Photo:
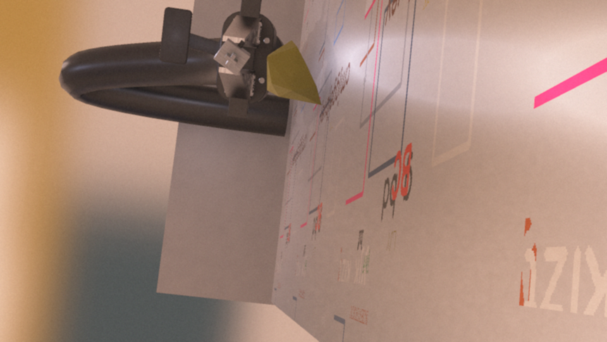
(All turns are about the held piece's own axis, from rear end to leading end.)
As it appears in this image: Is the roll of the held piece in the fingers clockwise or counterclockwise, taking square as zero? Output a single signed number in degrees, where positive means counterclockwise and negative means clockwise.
-29.0

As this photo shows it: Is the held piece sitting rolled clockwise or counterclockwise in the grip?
clockwise
